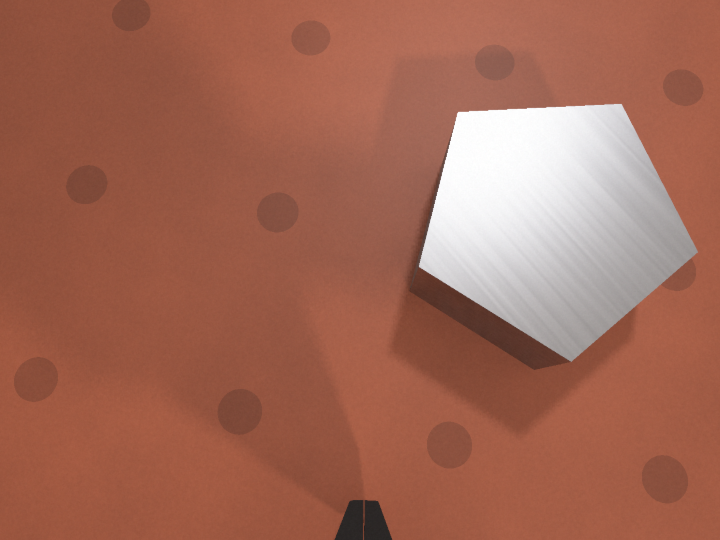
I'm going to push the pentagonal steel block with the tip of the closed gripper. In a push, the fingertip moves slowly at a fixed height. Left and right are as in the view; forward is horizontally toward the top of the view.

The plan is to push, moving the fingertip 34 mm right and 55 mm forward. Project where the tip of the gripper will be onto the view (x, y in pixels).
[525, 242]

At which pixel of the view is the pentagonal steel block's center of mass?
[535, 233]

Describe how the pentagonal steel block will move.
It slides along with almost no turn.
